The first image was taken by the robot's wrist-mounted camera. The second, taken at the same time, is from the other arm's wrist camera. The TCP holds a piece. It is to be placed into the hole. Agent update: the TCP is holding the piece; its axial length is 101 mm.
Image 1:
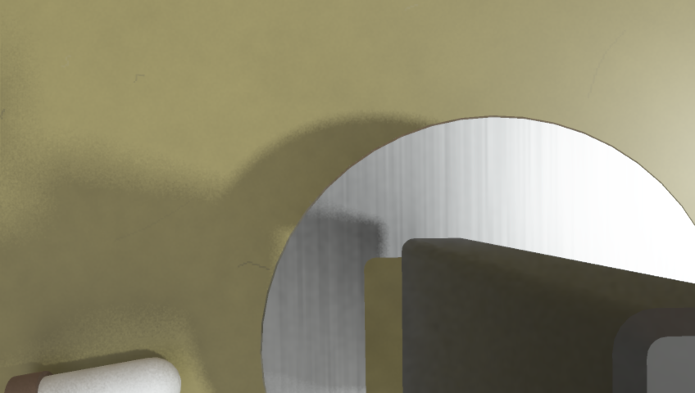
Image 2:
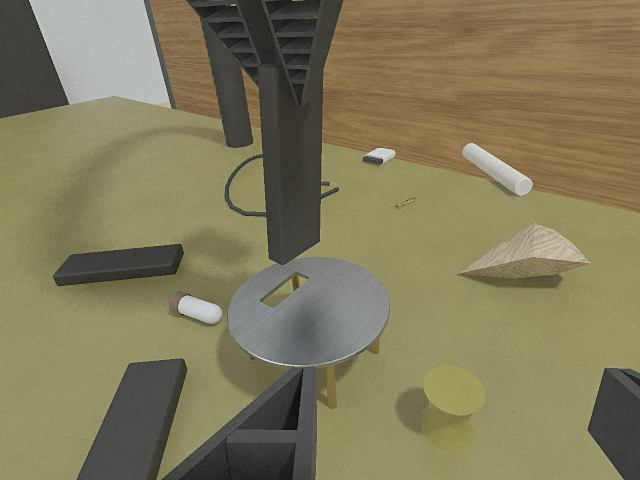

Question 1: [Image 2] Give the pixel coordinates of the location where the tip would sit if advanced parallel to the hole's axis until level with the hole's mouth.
(299, 286)
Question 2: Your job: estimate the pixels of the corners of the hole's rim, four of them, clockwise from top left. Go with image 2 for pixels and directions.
(258, 300), (295, 271), (310, 277), (273, 308)
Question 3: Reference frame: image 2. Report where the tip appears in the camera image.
(295, 250)
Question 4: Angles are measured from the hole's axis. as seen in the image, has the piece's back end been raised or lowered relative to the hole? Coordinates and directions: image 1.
it's been raised.
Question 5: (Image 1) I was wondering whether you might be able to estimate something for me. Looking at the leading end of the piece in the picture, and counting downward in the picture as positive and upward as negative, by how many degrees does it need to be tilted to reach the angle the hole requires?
-3.9°
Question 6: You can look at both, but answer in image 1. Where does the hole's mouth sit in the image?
(396, 343)
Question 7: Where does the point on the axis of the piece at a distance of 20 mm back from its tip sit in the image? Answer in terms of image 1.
(457, 361)
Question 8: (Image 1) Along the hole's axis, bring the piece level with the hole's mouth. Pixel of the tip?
(425, 310)
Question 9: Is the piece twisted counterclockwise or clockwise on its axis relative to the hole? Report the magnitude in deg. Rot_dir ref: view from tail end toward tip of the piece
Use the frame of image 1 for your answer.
0.6 degrees clockwise
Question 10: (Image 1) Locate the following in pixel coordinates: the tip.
(437, 339)
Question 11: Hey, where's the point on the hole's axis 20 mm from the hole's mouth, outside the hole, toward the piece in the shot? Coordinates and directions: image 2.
(281, 261)
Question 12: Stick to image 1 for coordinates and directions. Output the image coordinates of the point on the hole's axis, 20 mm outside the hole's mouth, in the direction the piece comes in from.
(401, 369)
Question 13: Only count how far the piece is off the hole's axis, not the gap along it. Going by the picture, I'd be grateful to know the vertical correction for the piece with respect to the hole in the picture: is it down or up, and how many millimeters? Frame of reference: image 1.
Down, 6.7 mm
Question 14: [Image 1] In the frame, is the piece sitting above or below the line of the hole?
Above
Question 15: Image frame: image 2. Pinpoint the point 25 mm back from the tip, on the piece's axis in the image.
(294, 212)
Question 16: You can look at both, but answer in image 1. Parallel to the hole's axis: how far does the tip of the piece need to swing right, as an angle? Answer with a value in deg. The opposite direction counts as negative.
3.0
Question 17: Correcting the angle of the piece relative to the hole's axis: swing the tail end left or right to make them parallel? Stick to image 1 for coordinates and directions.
left
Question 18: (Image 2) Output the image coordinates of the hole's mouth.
(285, 288)
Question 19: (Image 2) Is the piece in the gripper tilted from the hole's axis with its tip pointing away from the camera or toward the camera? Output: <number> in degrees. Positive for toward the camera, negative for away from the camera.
0.5
